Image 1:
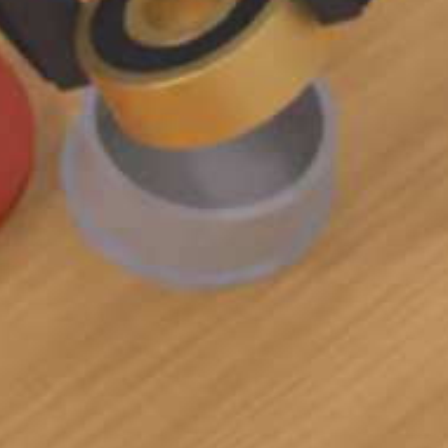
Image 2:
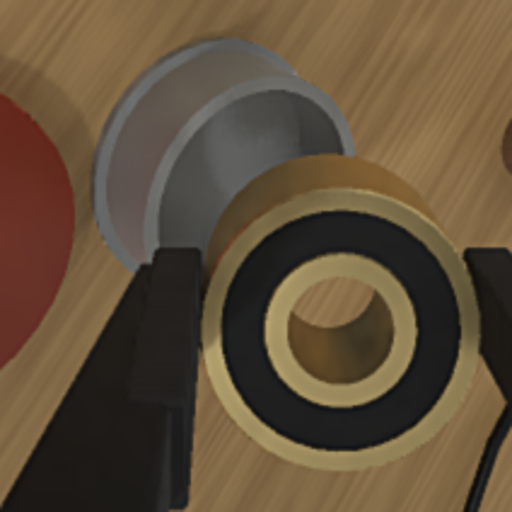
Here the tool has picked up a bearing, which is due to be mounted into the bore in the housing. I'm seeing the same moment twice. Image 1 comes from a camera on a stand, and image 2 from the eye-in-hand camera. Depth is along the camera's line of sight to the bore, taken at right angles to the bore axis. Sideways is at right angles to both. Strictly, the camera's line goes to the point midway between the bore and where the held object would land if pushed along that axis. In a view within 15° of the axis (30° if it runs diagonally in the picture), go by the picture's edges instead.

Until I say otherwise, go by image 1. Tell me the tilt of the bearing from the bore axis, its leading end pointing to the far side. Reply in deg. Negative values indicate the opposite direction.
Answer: -5
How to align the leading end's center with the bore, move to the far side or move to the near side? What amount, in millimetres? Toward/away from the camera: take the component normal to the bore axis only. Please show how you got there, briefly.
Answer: Image 1: leading end at (220, 59), bore at (208, 116)
Image 2: leading end at (327, 279), bore at (258, 199)
Let g be the gap along the axis, d the offset away from image 1's camera, and s the offset to the right in image 1
s ≈ 0.1 mm
In image 1 it looks 8.7 mm out along the axis: 0.61 g + 0.8 d = 8.7
In image 2 it looks 14.3 mm out along the axis: 0.66 g - 0.47 d + 0.59 s = 14.3
Solving: g = 19.0 mm, d = -3.6 mm
=> 3.6 mm to the far side
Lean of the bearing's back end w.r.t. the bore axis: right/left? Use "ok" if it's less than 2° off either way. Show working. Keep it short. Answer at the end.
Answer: Leading end at (220, 59)
10 mm back along its center line: (194, 14)
If it were straight, that would be at (229, 17)
The difference has a component of 35.2 px left
At about 6.83 px/mm, that's 35.2 / 6.83 = 5.2 mm
Its back end leans asin(5.2 / 10) = 31° that way, so its leading end points right
=> Left
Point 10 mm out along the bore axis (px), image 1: (216, 77)
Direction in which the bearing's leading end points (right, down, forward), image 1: [0.52, 0.59, 0.62]
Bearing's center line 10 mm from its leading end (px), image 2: (336, 315)
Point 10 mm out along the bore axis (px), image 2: (293, 227)
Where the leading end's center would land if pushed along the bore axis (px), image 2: (256, 220)
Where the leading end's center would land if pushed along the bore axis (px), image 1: (205, 133)
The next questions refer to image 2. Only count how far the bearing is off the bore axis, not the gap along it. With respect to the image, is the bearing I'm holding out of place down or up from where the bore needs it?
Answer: down
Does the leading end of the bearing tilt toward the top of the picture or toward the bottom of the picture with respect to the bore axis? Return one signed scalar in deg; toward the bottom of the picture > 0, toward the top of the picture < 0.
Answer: -16
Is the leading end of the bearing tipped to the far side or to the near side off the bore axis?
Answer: Far side
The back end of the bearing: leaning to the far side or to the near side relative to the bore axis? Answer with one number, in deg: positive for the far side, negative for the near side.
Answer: -28
